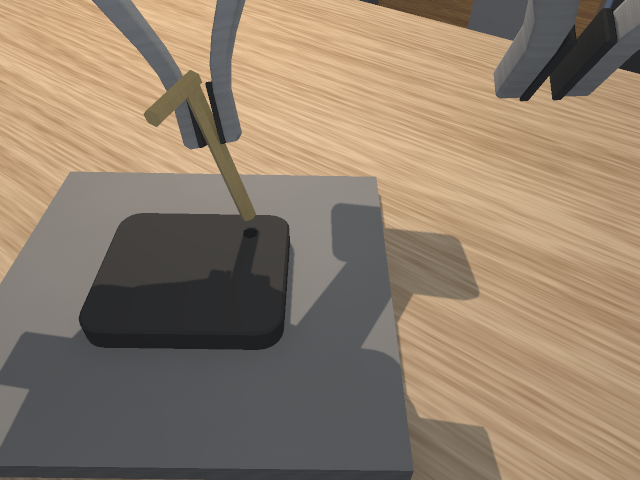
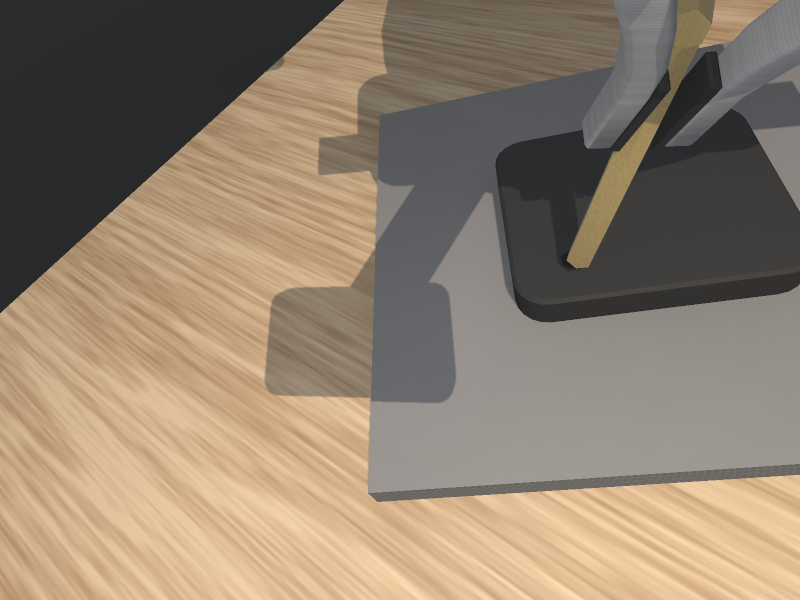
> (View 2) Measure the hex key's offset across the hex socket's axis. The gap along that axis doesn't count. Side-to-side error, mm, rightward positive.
1.4 mm
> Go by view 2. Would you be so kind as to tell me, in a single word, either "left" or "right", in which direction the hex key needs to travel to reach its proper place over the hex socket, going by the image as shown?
left
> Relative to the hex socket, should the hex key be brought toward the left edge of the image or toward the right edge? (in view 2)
It should be brought toward the left edge.
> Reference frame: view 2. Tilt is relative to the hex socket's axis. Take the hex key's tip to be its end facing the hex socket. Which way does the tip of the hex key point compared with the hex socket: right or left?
Left
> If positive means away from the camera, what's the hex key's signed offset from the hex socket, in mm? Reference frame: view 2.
-4.2 mm
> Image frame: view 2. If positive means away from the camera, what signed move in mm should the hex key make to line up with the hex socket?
+4.2 mm
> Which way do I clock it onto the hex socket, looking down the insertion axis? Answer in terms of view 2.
Counterclockwise
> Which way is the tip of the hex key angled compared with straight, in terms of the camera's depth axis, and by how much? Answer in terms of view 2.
Toward the camera, 3°
